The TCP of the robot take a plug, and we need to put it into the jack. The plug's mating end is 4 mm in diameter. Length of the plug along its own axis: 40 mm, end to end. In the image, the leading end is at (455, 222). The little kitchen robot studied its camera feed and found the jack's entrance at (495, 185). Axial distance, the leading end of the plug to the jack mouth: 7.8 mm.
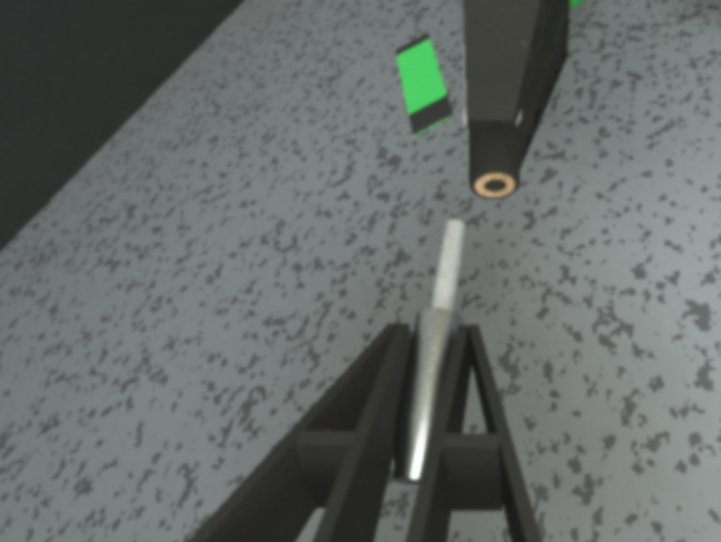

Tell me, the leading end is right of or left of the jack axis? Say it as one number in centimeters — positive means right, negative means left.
-0.77
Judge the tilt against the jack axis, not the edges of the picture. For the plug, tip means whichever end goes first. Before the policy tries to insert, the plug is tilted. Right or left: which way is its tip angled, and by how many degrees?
Right, 7.5 degrees
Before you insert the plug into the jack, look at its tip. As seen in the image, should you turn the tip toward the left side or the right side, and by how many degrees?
The left side, 7.5 degrees
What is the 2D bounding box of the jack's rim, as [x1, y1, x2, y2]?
[484, 178, 506, 192]
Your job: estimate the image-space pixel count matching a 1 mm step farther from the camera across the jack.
3.0
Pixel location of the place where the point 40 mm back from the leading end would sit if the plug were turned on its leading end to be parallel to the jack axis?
(451, 477)
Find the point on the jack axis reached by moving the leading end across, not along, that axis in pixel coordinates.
(496, 219)
